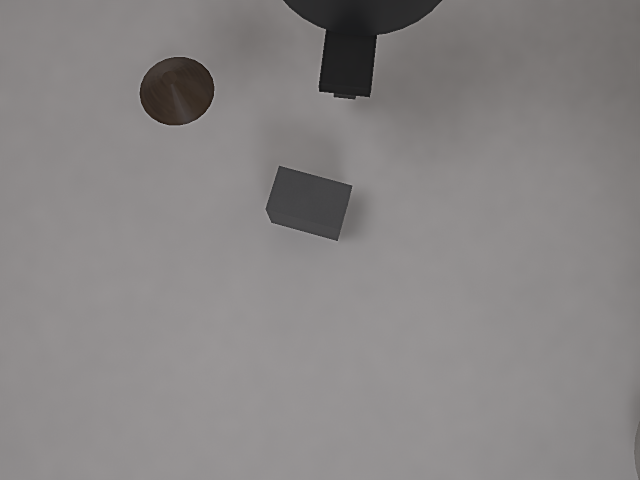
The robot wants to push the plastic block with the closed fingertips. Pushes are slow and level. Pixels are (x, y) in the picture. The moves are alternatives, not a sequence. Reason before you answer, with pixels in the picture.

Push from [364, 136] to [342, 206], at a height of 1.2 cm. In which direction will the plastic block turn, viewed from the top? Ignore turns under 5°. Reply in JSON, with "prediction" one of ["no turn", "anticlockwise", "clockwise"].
Center of mass: [309, 205]
Looking along the push, its line passes 1.8 cm left of the center of mass.
Pushing on the left turns it clockwise.
Answer: {"prediction": "clockwise"}

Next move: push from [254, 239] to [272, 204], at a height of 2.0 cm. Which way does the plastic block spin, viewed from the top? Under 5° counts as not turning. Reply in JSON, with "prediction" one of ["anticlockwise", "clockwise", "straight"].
Center of mass: [309, 205]
Looking along the push, its line passes 1.9 cm left of the center of mass.
Pushing on the left turns it clockwise.
Answer: {"prediction": "clockwise"}

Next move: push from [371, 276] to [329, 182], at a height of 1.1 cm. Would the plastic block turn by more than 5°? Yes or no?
Center of mass: [309, 205]
Looking along the push, its line passes 1.7 cm right of the center of mass.
Pushing on the right turns it counterclockwise.
Answer: Yes
